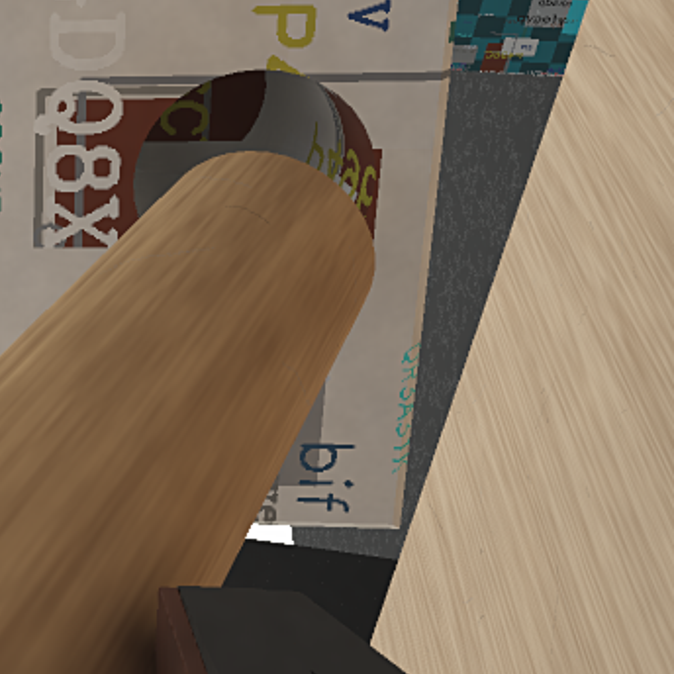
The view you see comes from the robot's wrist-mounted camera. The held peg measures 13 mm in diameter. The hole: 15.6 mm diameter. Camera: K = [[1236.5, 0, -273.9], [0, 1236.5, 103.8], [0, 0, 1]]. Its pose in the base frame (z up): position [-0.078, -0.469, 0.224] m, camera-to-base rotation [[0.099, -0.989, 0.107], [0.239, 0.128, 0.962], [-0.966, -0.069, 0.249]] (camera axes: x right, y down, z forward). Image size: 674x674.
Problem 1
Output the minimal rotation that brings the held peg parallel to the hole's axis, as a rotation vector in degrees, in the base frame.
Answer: [27, -11, 2]
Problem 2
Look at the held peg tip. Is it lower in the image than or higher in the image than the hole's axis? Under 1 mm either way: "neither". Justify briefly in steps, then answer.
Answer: Leading end at (263, 245), hole at (252, 181)
Gap along the axis ≈ 5.7 mm
Pushed straight in, it lands at (239, 214)
Its miss has a component of 33.3 px down in the image
Scale that way ≈ 13.99 px/mm
Offset = 33.3 / 13.99 = 2.4 mm
=> lower
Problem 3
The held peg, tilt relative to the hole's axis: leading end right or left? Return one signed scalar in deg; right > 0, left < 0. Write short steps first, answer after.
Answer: Leading end at (263, 245)
30 mm back along its center line: (95, 472)
If it were straight, that would be at (481, 524)
The difference has a component of 355.3 px left
At about 24.46 px/mm, that's 355.3 / 24.46 = 14.5 mm
Its back end leans asin(14.5 / 30) = 29° that way, so its leading end points right
=> 29
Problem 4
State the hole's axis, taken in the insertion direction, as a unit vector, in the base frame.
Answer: [0.38, 0.91, 0.14]
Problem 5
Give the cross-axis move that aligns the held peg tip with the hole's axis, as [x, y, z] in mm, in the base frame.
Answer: [2.2, -0.8, -0.6]
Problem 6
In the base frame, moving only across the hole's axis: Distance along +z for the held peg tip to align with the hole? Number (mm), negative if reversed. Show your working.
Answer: Move right ≈ 0.6 mm, along [0.05, 0.13, -0.99]
Move down in the image ≈ -2.4 mm, along [-0.92, 0.38, 0.00]
z: 0.6 × -0.99 + -2.4 × 0.0 = -0.6 mm
=> -0.6
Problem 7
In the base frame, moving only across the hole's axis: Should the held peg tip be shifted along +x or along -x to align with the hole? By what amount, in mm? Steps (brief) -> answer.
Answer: Move right ≈ 0.6 mm, along [0.05, 0.13, -0.99]
Move down in the image ≈ -2.4 mm, along [-0.92, 0.38, 0.00]
x: 0.6 × 0.05 + -2.4 × -0.92 = 2.2 mm
=> +x, 2.2 mm
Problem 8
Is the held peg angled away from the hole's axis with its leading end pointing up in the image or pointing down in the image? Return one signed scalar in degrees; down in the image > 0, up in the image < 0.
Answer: -2
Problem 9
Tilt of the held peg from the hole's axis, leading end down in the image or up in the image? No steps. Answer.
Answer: up
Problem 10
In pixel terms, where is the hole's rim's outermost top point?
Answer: (266, 69)
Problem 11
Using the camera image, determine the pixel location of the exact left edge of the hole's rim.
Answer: (134, 177)
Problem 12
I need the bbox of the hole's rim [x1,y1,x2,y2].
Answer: [134, 70, 375, 287]
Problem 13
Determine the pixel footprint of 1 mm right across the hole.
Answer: 15.4
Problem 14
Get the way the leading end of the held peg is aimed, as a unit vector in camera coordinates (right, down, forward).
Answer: [0.59, -0.25, 0.77]
